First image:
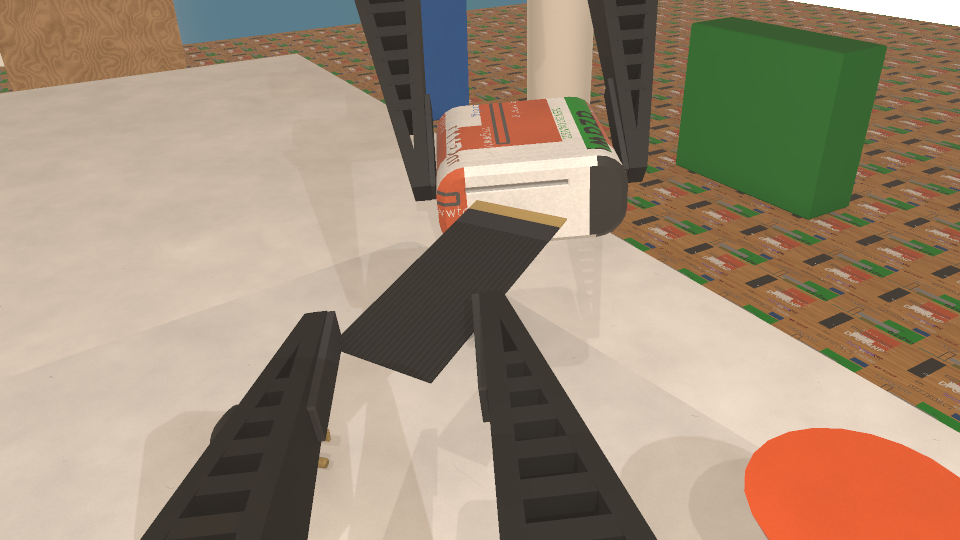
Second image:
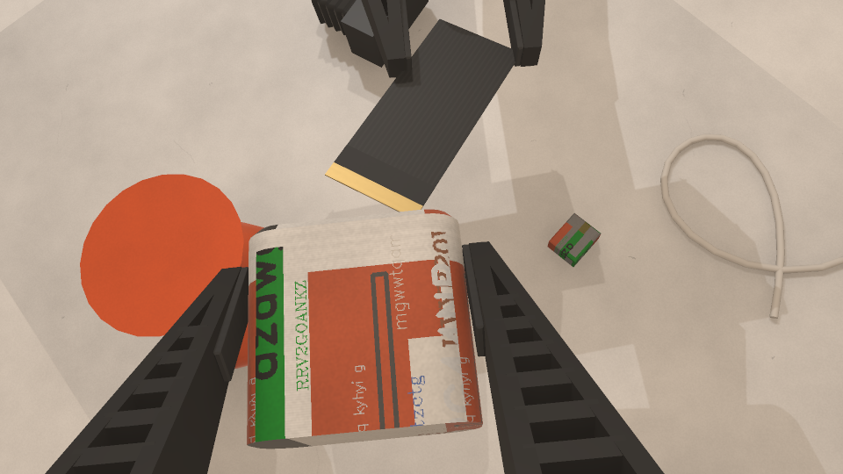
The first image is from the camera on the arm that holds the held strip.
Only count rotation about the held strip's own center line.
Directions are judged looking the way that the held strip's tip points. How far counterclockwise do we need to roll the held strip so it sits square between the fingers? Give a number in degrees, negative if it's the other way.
-2
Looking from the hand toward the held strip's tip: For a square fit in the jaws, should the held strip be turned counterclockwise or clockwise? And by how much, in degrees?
2 deg clockwise
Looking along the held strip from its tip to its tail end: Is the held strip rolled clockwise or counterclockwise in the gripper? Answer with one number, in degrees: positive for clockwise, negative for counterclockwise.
+2
